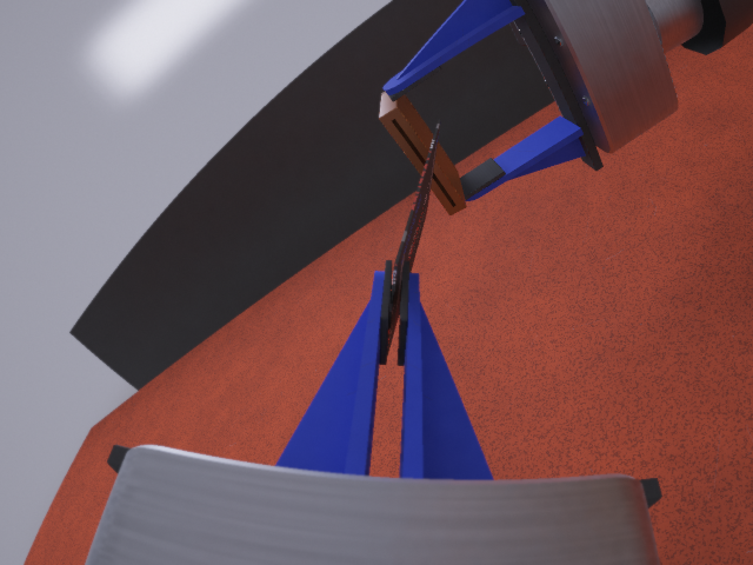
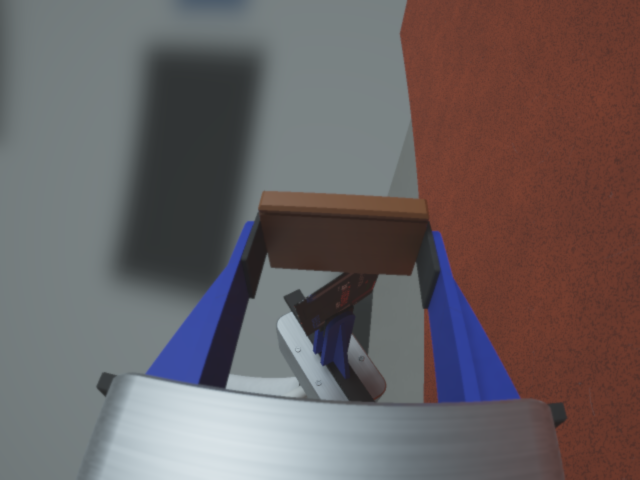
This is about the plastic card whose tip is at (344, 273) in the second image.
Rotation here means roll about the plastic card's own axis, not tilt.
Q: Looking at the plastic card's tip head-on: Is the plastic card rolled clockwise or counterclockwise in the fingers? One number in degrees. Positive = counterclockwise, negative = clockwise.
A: 2
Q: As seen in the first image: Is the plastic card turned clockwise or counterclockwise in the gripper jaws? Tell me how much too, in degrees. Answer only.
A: 2° clockwise
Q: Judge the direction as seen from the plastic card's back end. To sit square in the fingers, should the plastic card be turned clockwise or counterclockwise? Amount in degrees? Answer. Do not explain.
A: 2° counterclockwise
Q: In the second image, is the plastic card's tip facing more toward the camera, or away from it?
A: toward
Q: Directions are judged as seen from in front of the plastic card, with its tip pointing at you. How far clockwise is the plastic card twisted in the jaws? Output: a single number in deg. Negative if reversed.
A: -2
